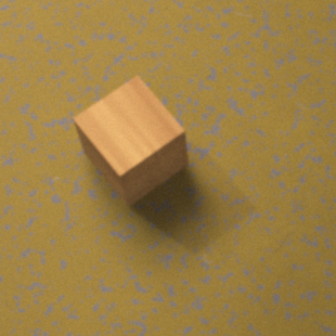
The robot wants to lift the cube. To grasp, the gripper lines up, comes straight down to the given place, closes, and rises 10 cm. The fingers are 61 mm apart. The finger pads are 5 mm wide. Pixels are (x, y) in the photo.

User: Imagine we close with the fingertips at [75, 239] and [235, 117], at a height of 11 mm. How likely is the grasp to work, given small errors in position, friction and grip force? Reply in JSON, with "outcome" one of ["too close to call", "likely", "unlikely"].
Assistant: {"outcome": "too close to call"}
